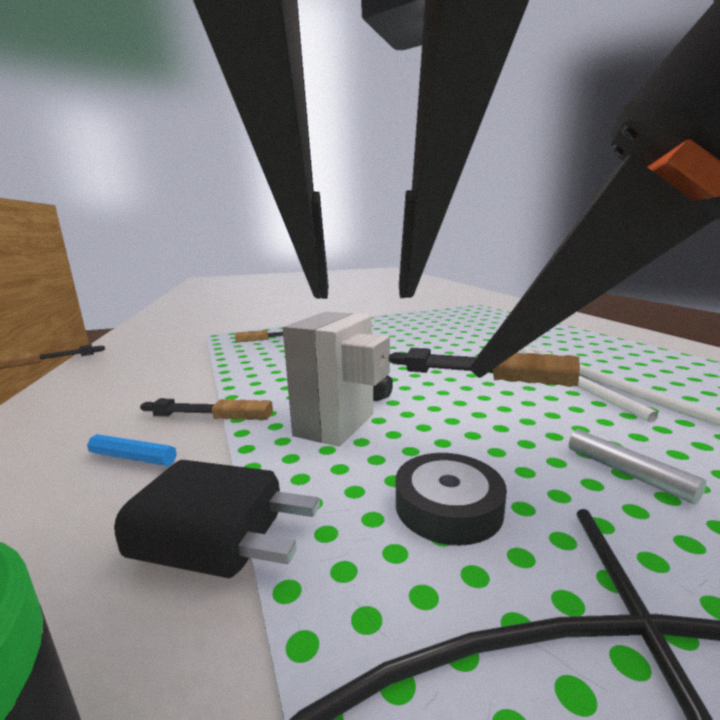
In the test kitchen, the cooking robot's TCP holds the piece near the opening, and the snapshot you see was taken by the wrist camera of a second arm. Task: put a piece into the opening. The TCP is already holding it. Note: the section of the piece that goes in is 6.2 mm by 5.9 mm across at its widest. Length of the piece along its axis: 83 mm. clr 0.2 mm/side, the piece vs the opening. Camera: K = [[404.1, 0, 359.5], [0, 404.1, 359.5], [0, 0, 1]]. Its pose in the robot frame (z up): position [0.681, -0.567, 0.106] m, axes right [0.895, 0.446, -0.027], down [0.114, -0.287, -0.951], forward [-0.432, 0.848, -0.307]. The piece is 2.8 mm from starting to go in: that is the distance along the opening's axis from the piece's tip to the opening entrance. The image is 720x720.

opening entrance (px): [382, 360]
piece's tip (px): [389, 357]
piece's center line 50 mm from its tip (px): [494, 365]
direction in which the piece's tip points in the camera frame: [-0.90, -0.07, 0.43]
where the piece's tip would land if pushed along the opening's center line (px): [384, 357]
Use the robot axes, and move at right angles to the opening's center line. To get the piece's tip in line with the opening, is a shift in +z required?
no
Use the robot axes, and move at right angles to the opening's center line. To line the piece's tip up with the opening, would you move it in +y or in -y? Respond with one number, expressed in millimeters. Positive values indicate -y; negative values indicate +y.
+2.6
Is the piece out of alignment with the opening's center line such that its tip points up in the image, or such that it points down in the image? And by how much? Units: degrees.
down, 3°
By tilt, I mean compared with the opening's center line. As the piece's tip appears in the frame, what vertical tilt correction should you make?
Tip tilted up
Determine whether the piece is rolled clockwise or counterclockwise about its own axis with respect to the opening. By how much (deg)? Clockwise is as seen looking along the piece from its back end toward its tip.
Unclear from this view: somewhere between 8° counterclockwise and 46° counterclockwise. A closer look or another angle would help.
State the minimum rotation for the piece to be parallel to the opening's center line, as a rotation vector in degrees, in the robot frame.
[0, 2, -1]
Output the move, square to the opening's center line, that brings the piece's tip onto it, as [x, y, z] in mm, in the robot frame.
[0.0, -2.6, -1.0]
